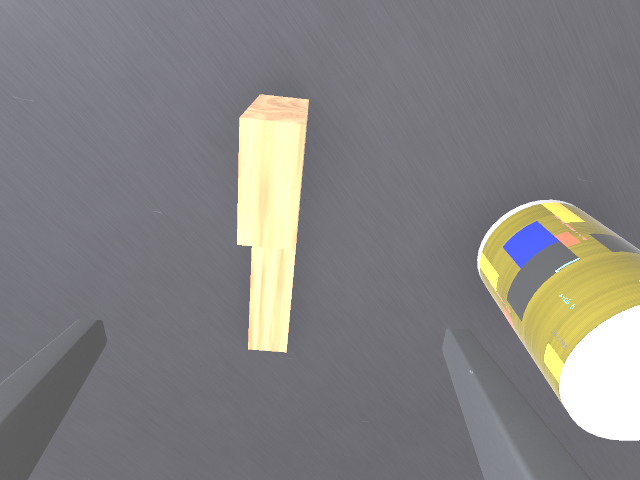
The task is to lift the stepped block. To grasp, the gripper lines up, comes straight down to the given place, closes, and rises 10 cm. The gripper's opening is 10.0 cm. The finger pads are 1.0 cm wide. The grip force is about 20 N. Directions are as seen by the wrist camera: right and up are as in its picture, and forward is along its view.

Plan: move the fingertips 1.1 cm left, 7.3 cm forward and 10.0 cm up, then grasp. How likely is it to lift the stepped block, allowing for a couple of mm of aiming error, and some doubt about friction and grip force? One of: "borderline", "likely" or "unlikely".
unlikely

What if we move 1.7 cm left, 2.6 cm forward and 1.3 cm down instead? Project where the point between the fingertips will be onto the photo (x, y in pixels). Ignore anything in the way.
(234, 356)

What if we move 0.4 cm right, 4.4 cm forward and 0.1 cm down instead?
(298, 313)

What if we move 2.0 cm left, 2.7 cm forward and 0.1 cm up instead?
(229, 315)

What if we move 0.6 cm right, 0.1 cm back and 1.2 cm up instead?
(295, 293)
